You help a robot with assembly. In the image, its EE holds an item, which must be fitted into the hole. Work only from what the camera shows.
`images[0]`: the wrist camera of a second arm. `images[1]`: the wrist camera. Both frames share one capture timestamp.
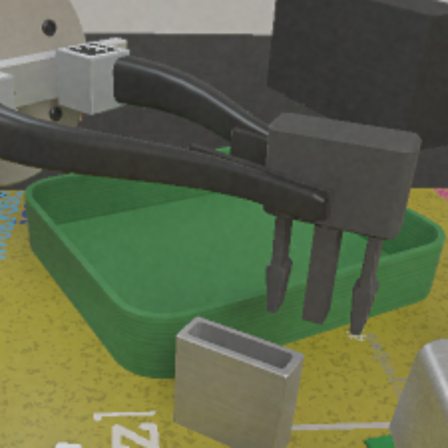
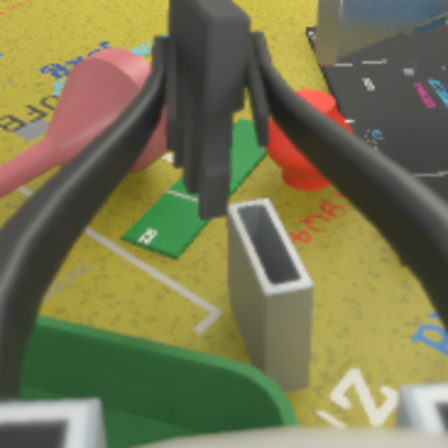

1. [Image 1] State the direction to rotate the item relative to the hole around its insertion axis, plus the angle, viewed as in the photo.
clockwise, 5.1°
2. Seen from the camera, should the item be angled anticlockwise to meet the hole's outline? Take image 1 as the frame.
No
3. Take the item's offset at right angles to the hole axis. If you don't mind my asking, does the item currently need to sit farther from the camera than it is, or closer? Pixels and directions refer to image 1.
closer
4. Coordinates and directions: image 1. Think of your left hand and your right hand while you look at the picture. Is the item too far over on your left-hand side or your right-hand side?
It's too far over on the right-hand side.
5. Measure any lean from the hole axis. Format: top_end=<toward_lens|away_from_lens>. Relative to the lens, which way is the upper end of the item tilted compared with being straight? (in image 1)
top_end=toward_lens
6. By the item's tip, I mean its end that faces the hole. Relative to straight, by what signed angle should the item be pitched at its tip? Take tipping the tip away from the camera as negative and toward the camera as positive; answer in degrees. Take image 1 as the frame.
+4.0°
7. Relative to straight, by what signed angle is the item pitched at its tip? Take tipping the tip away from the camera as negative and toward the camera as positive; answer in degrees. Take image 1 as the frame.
-4.0°
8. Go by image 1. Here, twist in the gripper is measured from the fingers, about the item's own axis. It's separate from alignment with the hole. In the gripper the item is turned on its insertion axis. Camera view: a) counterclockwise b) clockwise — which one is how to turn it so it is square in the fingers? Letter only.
b
